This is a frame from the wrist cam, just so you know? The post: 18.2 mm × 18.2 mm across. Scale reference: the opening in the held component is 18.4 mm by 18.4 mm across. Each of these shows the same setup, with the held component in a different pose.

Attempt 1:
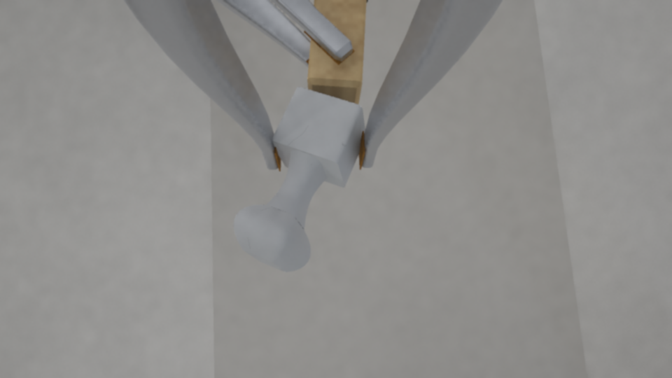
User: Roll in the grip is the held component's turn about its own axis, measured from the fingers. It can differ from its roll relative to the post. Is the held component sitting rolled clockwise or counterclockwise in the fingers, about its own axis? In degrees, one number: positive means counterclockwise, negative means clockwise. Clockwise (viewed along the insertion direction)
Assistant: +9
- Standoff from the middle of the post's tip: 5.4 mm

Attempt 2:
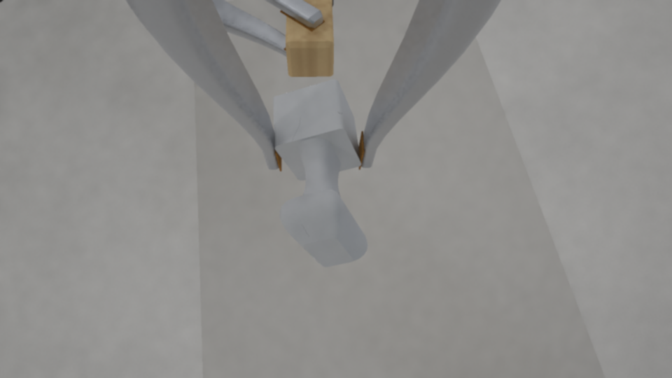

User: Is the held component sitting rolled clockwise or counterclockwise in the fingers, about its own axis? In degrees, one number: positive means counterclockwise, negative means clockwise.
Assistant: +18
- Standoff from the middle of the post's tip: 24.6 mm
